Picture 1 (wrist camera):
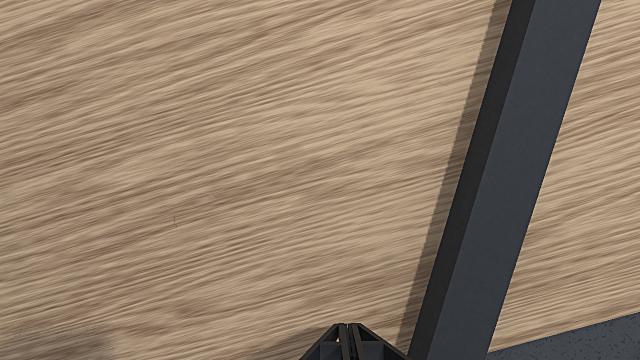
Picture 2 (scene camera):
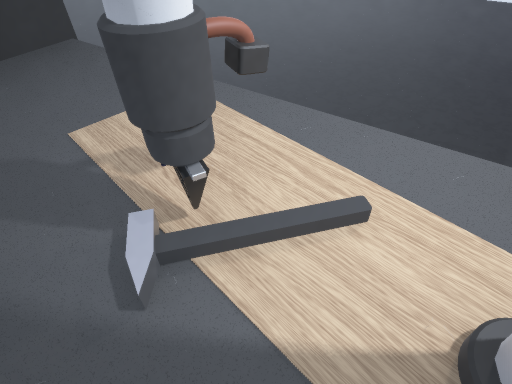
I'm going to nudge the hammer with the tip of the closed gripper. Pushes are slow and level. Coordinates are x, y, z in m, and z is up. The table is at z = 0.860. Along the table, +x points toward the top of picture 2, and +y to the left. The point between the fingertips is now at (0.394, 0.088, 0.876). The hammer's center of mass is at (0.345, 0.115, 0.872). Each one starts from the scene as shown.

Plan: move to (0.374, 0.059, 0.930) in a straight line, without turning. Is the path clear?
Yes.

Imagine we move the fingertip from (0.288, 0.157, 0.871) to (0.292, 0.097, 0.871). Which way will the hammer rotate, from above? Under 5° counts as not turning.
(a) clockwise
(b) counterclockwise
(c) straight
b

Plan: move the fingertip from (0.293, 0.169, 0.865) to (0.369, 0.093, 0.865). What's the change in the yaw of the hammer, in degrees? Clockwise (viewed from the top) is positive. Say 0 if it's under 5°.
0

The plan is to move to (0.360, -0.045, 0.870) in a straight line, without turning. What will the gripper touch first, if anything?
The hammer

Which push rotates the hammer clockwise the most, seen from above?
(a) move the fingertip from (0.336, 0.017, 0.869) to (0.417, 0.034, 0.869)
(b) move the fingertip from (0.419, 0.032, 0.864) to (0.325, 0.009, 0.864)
(b)

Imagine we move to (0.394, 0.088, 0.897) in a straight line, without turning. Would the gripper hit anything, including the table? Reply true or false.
false
